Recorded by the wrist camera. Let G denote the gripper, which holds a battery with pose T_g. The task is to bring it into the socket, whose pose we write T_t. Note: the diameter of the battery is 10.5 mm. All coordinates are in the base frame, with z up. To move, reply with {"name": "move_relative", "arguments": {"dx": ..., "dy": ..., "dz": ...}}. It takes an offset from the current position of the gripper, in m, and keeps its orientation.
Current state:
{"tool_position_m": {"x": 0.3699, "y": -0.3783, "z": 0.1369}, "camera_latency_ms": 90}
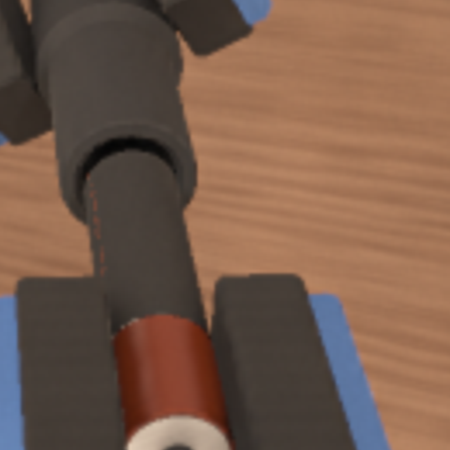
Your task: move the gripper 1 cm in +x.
{"name": "move_relative", "arguments": {"dx": 0.0100, "dy": 0.0000, "dz": 0.0000}}
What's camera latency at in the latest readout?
90 ms
